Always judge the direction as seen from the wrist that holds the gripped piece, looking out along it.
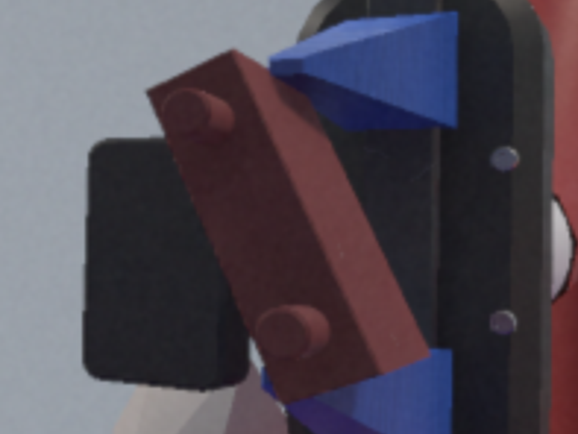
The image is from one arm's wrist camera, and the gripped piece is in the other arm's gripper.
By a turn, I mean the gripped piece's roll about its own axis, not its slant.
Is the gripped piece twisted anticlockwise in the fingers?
No

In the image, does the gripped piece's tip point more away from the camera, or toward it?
Toward
